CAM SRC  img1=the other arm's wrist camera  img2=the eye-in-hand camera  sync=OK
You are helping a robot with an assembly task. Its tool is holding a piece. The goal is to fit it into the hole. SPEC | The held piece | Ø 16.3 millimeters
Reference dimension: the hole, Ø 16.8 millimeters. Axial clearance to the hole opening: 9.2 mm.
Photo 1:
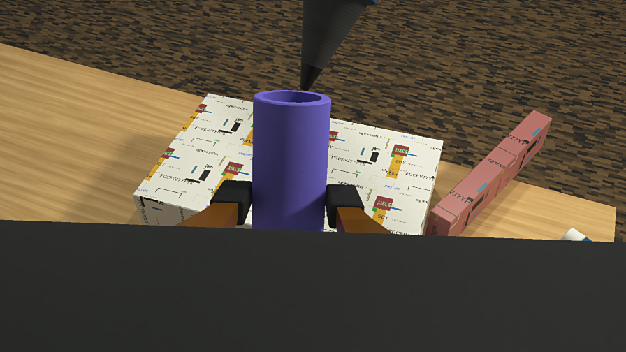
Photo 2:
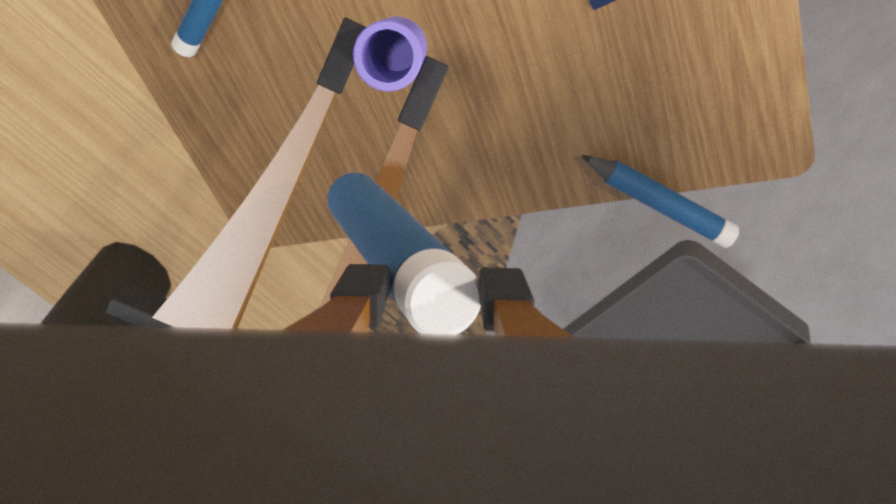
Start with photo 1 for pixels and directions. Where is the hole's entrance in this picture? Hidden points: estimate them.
[292, 96]
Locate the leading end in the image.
[303, 90]
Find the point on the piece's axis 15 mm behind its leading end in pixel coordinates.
[327, 19]
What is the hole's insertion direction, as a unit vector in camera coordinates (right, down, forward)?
[-0.05, 0.95, 0.31]
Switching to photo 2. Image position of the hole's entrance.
[387, 56]
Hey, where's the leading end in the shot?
[341, 184]
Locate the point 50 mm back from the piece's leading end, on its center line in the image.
[375, 223]
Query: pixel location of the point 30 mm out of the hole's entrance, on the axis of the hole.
[379, 63]
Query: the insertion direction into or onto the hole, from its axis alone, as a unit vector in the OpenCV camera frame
[0.01, -0.30, 0.95]
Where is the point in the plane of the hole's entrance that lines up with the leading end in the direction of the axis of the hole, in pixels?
[344, 178]
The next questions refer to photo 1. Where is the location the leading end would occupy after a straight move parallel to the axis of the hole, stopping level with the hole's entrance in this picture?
[302, 133]
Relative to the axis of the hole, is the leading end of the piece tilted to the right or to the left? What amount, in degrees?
left, 16°
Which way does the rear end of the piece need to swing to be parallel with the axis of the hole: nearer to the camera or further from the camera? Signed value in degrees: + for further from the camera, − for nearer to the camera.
-8
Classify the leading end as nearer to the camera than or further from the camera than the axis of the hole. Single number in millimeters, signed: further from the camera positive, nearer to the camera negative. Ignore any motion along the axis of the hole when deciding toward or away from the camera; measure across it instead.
-43
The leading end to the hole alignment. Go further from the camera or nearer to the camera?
further
